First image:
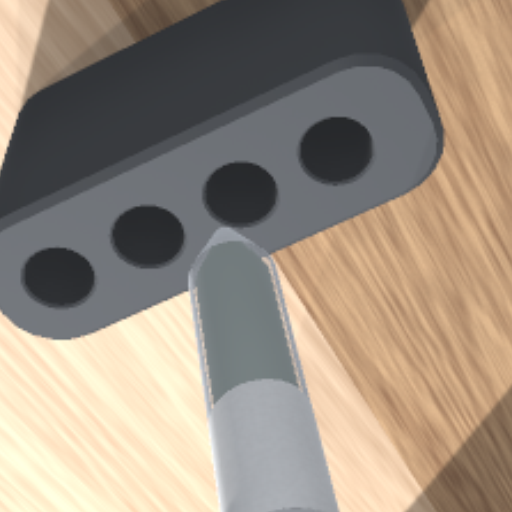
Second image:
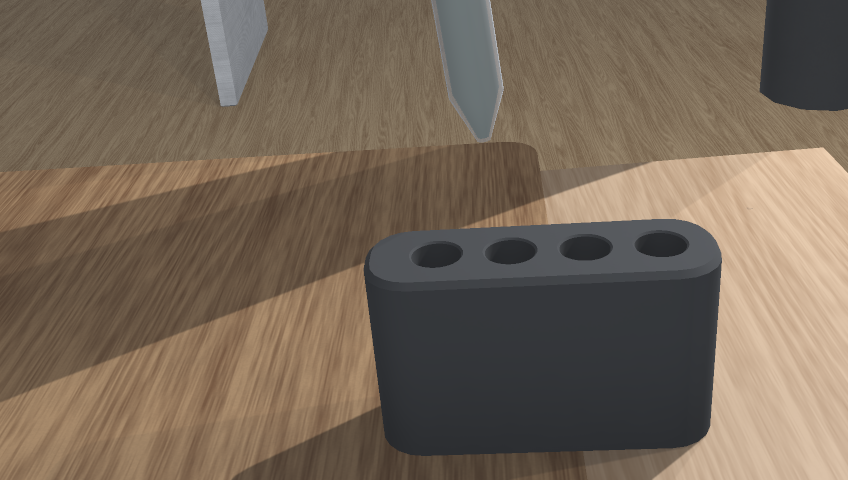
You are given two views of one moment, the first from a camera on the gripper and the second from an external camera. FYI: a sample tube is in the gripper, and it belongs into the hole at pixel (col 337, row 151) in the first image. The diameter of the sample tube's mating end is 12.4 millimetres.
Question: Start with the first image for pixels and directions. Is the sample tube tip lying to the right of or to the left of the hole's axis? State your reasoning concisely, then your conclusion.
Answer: Tip at [224, 236], hole at [337, 151]
Gap along the axis ≈ 37.7 mm
Pushed straight in, it lands at [225, 118]
Its miss has a component of 109.0 px left
Scale that way ≈ 5.7 px/mm
Offset = 109.0 / 5.7 = 19.1 mm
Final answer: left

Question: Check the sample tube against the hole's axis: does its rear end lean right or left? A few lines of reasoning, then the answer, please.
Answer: Tip at [224, 236]
50 mm back along its center line: [271, 473]
If it were straight, that would be at [222, 480]
The difference has a component of 49.2 px right
At about 9.0 px/mm, that's 49.2 / 9.0 = 5.5 mm
Its rear end leans asin(5.5 / 50) = 6° that way, so its tip points left
Final answer: right

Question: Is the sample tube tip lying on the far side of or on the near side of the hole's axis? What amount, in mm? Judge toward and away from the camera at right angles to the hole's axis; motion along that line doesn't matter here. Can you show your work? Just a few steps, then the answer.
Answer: The first image: tip at [224, 236], hole at [337, 151]
The second image: tip at [483, 139], hole at [435, 254]
Let g be the gap along the axis, d the offset away from the first image's camera, and s the offset to the right in the first image
s ≈ -19.1 mm
In the first image it looks 9.7 mm out along the axis: 0.49 g + 0.87 d + 0.08 s = 9.7
In the second image it looks 25.0 mm out along the axis: 0.87 g + 0.43 d + 0.23 s = 25.0
Solving: g = 38.0 mm, d = -8.5 mm
Final answer: 8.5 mm to the near side

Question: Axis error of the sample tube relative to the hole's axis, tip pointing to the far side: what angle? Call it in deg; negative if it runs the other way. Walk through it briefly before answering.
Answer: If it were straight, the sample tube would be seen about 33° from end-on
It's seen about 33° from end-on
Its rear end leans 33 - 33 = 0°
Final answer: 0
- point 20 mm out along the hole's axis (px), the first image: [346, 210]
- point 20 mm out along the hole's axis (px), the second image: [429, 184]
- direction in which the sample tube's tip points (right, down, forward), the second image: [0.18, 0.88, 0.43]
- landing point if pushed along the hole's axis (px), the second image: [491, 281]

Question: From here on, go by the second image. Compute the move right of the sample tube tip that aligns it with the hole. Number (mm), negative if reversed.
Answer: -13.6

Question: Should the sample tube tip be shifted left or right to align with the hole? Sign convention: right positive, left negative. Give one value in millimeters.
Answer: -13.6

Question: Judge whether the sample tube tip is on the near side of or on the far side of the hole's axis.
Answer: near side
